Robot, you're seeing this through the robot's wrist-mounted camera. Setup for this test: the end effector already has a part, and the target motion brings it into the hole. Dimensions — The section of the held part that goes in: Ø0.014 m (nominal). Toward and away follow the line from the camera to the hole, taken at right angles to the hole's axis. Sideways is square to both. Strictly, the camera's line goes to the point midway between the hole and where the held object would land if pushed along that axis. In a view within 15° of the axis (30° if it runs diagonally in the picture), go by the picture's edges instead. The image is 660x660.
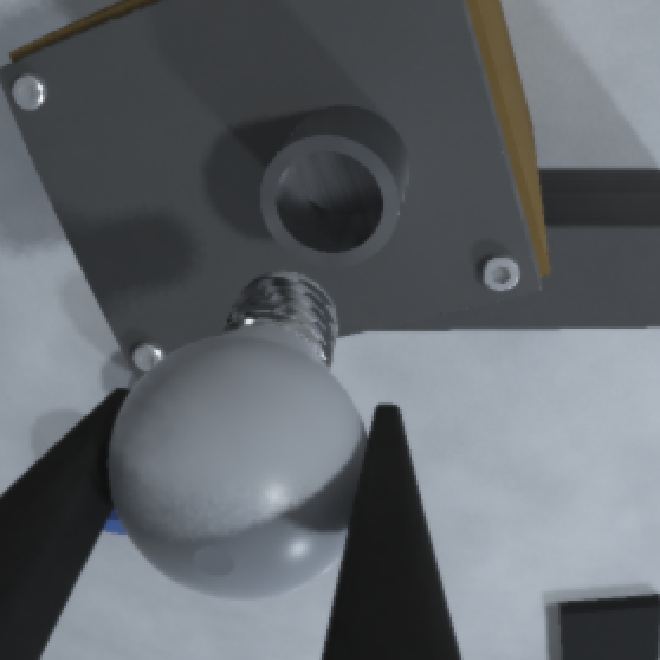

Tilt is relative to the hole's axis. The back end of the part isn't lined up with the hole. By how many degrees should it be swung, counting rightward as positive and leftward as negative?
-2°
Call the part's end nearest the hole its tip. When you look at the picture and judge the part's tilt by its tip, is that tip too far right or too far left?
The tip is too far left.
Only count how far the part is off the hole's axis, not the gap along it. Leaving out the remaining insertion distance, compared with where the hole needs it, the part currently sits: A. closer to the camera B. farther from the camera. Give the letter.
B
